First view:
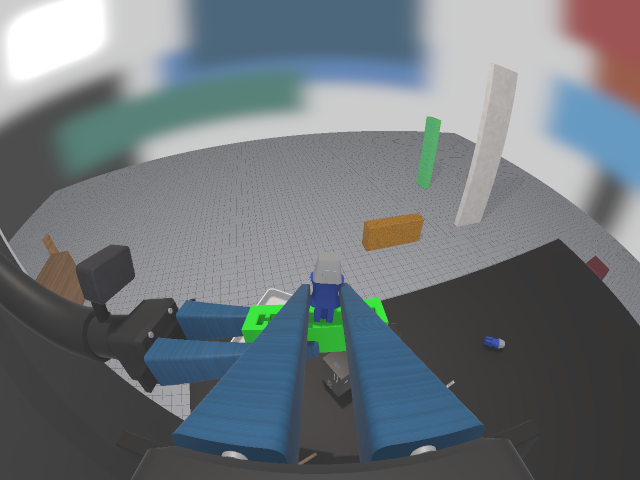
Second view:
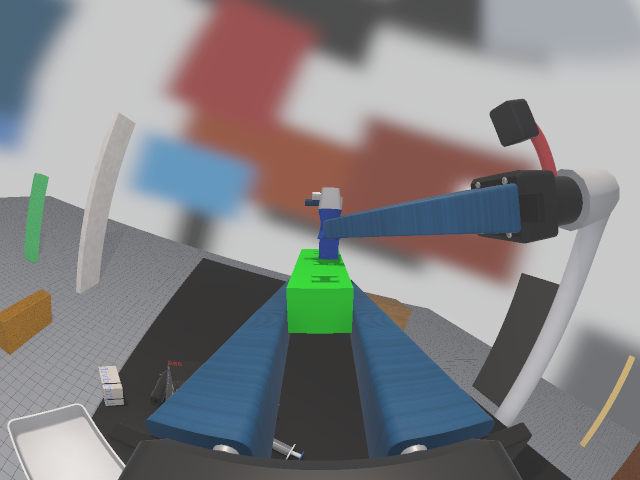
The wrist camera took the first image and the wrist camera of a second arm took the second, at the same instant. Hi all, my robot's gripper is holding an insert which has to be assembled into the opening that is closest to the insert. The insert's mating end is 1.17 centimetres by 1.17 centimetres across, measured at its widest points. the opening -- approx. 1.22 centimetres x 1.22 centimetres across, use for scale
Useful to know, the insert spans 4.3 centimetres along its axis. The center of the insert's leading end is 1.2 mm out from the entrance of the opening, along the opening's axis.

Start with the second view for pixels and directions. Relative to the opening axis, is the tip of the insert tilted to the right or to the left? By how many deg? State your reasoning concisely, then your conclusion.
Tip at [328, 258]
30 mm back along its center line: [329, 210]
If it were straight, that would be at [328, 210]
The difference has a component of 1.6 px to the right
At about 1.63 px/mm, that's 1.6 / 1.63 = 1.0 mm
Its rear end leans asin(1.0 / 30) = 2° that way, so its tip points to the left
Answer: 2° left
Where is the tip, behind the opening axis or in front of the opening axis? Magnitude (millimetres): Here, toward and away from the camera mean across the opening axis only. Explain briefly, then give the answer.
The second view: tip at [328, 258], opening at [324, 262]
The first view: tip at [323, 317], opening at [316, 316]
Let g be the gap along the axis, d the offset away from the second view's camera, and s the offset to the right in the second view
s ≈ 2.5 mm
In the second view it looks 2.3 mm out along the axis: 0.97 g + 0.23 d = 2.3
In the first view it looks 4.4 mm across the axis (right is positive): 0.99 d - 0.1 s = 4.4
Solving: g = 1.3 mm, d = 4.7 mm
Answer: 4.7 mm behind
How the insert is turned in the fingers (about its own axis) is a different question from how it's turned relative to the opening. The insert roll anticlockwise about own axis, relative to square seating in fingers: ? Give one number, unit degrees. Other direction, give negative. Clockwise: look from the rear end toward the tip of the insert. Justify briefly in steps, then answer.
Across its tip, its midline runs from [319, 258] to [336, 259]
Square in the fingers, that would run from [319, 258] to [336, 259]
So it's rolled about 0°
Answer: 0
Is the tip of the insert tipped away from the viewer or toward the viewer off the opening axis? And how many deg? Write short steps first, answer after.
If it were straight, the insert would be seen about 78° from end-on
It's seen about 87° from end-on
Its rear end leans 87 - 78 = 9° away from the viewer, so its tip points toward the viewer
Answer: 9° toward
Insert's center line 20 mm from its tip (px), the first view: [325, 291]
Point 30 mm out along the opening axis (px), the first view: [311, 276]
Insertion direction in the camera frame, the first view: [0.08, 0.94, 0.33]
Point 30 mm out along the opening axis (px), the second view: [324, 212]
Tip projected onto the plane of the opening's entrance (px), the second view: [328, 260]
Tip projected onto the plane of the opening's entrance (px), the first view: [323, 318]
